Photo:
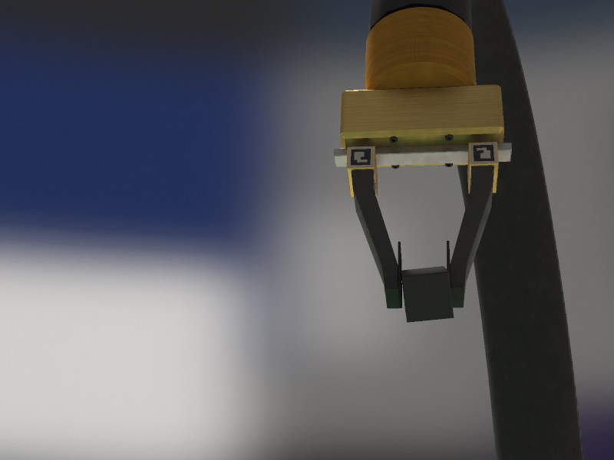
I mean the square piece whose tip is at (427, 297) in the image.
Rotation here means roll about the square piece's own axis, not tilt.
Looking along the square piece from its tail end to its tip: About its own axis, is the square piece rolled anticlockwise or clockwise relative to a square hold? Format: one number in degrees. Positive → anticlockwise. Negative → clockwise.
-5
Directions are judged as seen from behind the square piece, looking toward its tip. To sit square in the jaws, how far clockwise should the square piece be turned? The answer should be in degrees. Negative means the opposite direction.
-5
